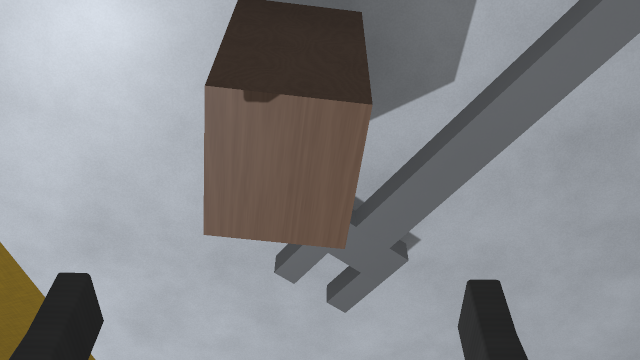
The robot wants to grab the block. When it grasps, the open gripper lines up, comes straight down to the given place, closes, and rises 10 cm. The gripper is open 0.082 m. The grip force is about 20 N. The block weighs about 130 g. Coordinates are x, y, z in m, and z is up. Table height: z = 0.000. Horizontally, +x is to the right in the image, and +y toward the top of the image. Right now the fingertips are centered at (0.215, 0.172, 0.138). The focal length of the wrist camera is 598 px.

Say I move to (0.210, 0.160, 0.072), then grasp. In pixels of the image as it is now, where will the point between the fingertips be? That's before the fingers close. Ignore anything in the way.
(279, 176)

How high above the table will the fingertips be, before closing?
0.072 m

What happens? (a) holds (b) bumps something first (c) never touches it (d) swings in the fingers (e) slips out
a

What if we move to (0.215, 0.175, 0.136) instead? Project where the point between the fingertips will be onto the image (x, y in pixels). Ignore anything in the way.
(279, 282)

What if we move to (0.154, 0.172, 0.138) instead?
(13, 297)

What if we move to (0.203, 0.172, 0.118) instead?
(238, 241)
